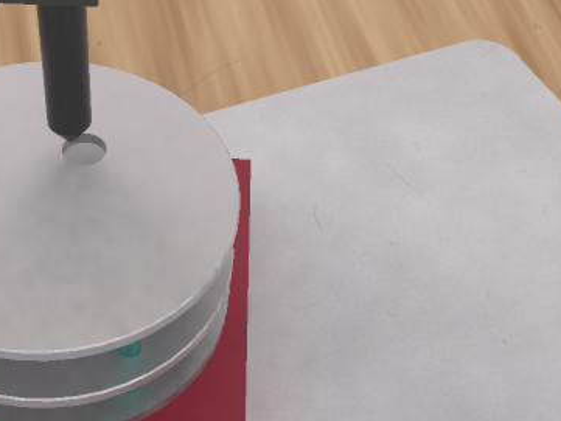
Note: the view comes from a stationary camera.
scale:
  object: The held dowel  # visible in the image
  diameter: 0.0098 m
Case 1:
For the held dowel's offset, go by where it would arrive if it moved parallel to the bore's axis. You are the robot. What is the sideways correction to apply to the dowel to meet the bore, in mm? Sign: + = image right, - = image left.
+3 mm
